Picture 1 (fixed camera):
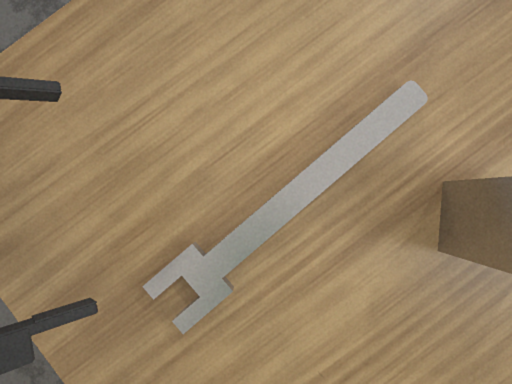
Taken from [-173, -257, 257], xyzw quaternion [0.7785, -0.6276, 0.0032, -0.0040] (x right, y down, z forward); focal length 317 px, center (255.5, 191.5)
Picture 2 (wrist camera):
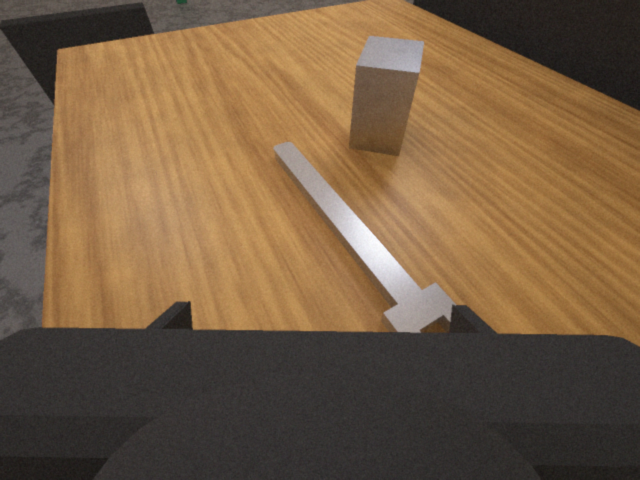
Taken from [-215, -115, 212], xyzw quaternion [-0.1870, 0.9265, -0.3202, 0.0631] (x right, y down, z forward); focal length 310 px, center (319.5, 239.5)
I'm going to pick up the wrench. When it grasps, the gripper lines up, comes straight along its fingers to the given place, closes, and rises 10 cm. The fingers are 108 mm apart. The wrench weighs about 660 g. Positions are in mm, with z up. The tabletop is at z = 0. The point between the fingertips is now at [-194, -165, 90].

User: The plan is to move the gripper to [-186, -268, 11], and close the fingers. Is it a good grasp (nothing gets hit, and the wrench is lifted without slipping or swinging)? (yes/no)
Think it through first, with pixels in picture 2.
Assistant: Open fingertips: [292, 244] and [425, 245]
Their height above the table: 11 mm
Way in: clear.
The fingers overlap it by 11 mm from their tips.
They meet a corner or a slope.
That's too steep for friction to hold.
Answer: no
